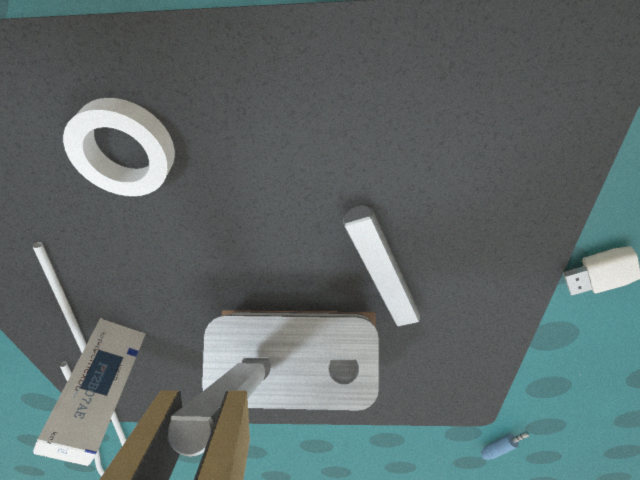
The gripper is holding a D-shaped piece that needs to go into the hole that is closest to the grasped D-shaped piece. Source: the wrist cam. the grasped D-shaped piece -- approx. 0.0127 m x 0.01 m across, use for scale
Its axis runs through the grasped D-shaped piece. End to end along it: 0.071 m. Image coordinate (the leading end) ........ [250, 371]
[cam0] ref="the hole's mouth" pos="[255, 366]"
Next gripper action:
It's lined up and straight, so guide it straight in.
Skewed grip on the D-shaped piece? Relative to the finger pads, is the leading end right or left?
right
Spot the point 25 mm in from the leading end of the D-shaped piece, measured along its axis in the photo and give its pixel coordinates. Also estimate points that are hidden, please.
[235, 386]
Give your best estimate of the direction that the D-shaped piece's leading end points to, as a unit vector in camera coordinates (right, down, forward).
[0.05, 0.09, 0.99]
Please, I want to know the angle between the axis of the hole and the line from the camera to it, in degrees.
16
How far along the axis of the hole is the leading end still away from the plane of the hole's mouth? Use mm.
10 mm
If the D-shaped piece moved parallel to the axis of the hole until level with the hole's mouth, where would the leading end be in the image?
[255, 367]
